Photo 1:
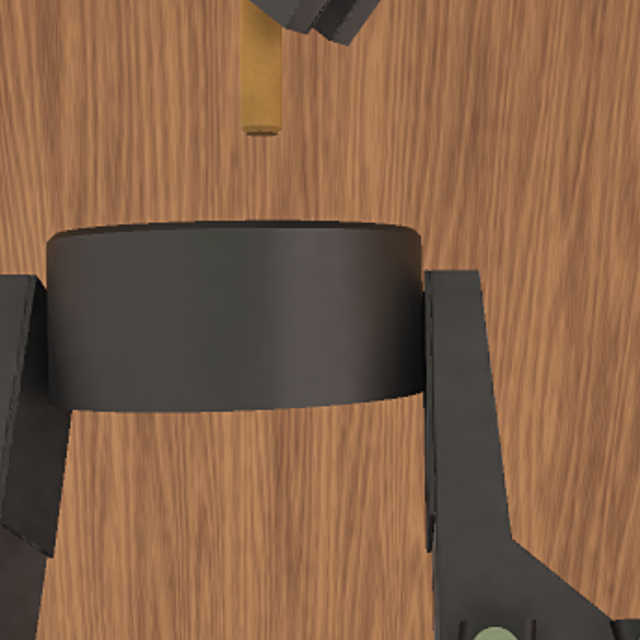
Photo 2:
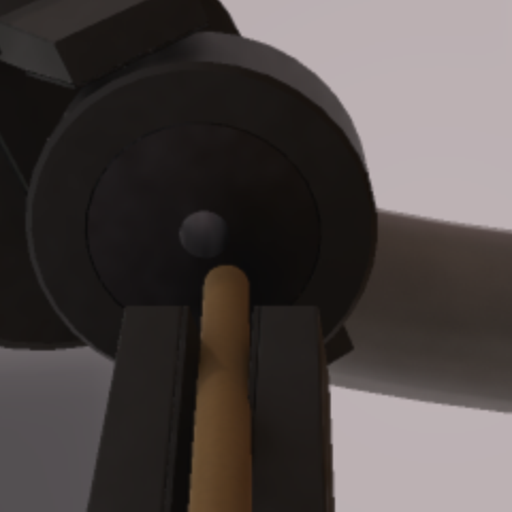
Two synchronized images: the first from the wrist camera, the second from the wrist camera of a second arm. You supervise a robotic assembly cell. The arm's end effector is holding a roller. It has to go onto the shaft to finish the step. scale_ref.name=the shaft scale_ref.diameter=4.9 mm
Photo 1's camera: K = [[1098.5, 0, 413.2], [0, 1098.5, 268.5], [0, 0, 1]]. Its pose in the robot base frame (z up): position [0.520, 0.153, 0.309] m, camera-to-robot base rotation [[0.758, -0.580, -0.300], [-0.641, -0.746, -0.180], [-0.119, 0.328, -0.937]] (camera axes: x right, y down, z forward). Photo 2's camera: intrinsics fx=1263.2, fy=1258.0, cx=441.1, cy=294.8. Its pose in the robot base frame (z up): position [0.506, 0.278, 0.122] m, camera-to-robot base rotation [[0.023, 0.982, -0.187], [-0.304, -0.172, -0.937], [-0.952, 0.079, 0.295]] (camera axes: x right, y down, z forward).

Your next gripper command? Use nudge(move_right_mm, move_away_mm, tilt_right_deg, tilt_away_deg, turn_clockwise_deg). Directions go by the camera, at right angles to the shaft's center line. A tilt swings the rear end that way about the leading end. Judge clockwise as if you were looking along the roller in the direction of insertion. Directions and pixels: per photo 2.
nudge(2.7, 1.3, -1, 0, 0)
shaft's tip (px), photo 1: [261, 134]
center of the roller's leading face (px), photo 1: [238, 234]
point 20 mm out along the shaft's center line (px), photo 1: [262, 305]
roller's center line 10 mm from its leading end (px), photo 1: [240, 322]
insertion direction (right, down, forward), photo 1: [-0.01, -1.00, 0.05]
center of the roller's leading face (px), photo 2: [204, 234]
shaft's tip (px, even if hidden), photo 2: [226, 283]
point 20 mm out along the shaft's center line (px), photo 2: [228, 223]
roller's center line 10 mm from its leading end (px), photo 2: [208, 208]
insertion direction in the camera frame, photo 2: [0.15, 0.39, -0.91]
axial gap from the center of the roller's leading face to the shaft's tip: 12 mm
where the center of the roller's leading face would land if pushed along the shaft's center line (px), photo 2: [202, 271]
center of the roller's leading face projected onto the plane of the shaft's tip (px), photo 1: [238, 131]
